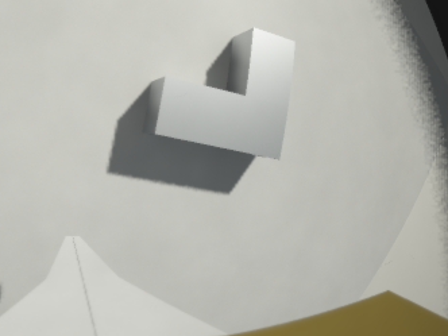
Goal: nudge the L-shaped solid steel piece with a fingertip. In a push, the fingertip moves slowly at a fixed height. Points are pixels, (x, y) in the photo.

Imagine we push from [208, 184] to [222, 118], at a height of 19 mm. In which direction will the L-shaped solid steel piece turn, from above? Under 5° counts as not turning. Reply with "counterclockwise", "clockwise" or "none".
clockwise
